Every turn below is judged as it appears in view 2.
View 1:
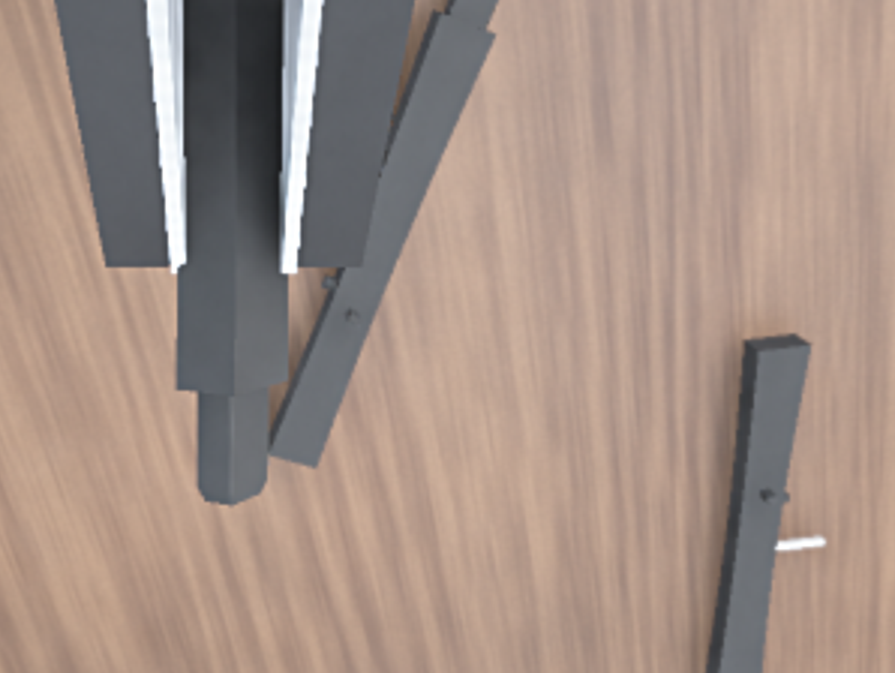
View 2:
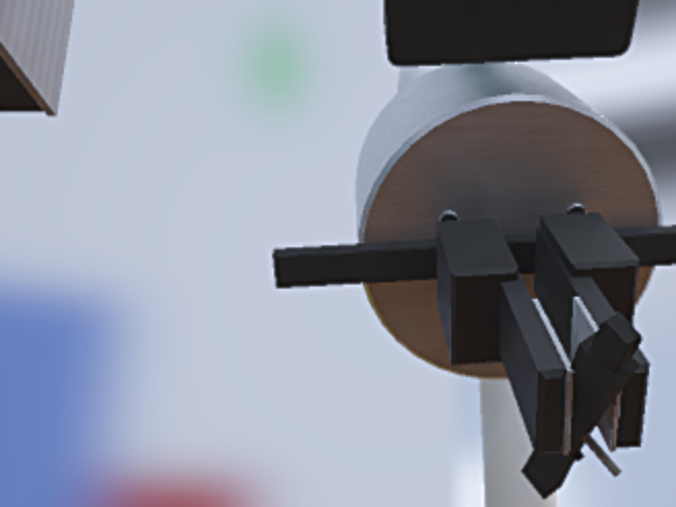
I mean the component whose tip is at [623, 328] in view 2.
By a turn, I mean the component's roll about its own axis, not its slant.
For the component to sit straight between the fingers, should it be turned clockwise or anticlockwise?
Clockwise
